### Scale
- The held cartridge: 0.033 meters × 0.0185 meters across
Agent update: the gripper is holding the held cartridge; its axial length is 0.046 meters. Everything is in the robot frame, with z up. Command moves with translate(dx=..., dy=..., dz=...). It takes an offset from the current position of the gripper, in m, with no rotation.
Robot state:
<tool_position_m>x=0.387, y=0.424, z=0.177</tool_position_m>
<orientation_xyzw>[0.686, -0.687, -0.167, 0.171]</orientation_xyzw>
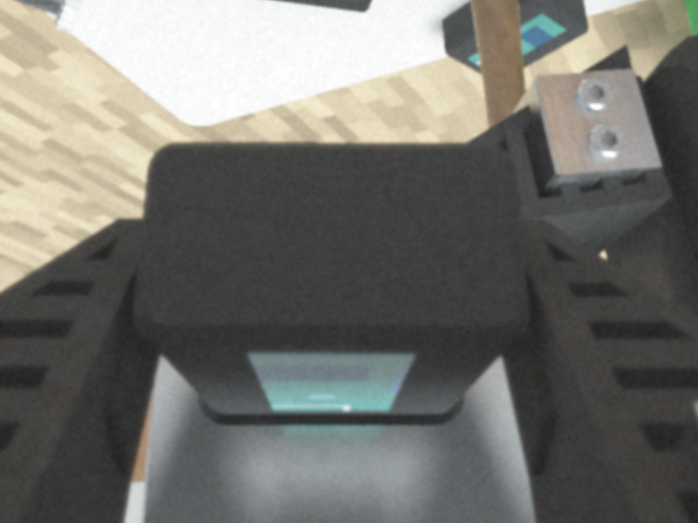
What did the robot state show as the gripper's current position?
x=0.387, y=0.424, z=0.177
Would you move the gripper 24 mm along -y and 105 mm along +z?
translate(dx=0.000, dy=-0.024, dz=0.105)
